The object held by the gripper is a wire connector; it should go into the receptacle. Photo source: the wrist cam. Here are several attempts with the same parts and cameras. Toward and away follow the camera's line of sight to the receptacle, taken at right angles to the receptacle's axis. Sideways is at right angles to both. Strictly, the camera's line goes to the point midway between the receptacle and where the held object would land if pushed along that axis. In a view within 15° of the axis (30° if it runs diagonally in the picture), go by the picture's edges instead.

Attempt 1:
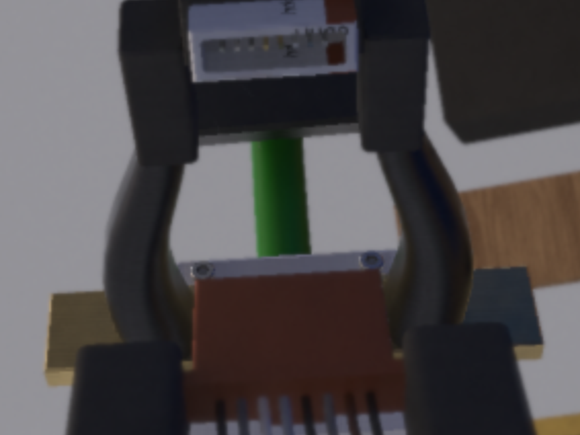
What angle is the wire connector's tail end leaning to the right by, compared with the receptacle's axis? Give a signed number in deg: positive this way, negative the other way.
0
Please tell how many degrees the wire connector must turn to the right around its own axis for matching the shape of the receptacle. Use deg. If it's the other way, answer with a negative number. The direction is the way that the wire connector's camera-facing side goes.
0
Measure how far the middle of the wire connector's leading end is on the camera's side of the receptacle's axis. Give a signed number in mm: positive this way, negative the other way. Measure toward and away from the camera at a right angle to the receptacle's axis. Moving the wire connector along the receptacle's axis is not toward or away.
0.0
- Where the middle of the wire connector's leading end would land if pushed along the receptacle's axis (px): (273, 52)
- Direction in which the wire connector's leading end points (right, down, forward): [-0.01, -0.56, 0.83]
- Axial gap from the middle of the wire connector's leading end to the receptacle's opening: 50.4 mm

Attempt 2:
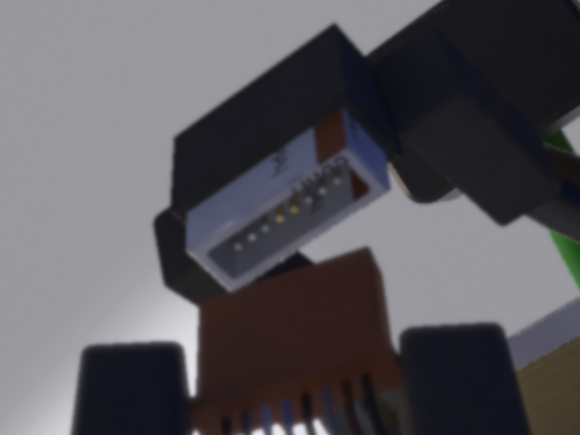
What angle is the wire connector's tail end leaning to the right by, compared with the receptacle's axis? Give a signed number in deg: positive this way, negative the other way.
-1
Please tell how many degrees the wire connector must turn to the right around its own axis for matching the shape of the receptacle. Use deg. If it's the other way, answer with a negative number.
-16
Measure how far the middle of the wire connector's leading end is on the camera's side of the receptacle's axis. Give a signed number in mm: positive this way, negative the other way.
-0.1
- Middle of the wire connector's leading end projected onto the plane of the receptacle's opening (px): (285, 223)
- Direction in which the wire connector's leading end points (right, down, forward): [0.00, -0.57, 0.82]
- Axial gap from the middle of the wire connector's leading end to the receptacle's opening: 11.2 mm

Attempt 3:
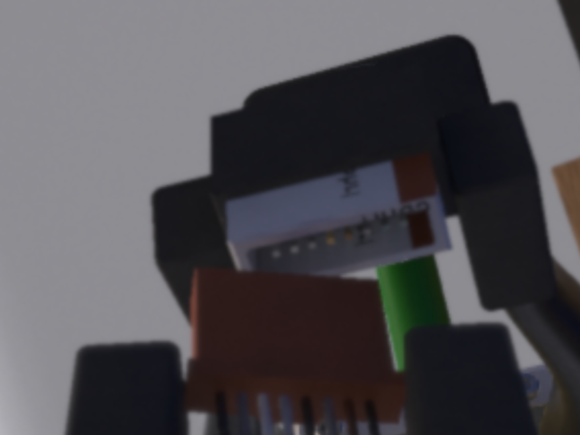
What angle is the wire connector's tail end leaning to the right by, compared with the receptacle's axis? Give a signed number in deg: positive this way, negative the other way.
1
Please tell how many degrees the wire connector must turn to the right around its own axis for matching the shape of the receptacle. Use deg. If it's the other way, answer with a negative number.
-22
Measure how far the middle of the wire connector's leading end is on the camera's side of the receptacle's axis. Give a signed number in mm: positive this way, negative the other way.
-1.0
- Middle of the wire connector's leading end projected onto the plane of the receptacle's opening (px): (283, 260)
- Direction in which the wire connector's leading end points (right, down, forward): [-0.03, -0.57, 0.82]
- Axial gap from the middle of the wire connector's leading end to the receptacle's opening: 4.6 mm

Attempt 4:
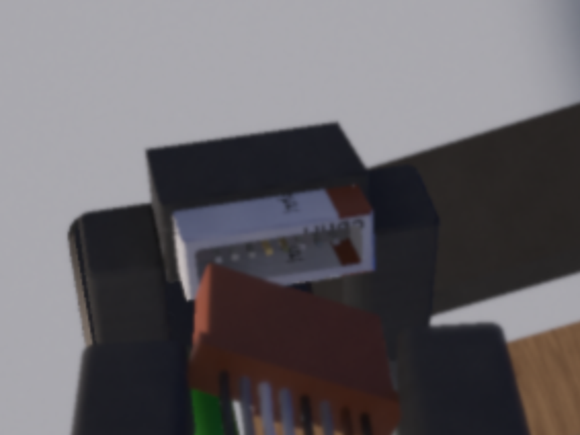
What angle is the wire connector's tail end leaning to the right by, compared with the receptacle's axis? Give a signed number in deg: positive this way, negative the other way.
-9
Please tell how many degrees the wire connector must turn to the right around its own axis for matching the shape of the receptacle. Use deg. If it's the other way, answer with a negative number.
-24
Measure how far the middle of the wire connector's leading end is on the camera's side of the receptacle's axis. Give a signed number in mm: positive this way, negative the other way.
3.4
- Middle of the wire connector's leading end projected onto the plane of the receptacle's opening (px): (261, 236)
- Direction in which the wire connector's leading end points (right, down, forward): [0.00, -0.43, 0.90]
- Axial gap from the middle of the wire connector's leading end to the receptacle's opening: 15.8 mm
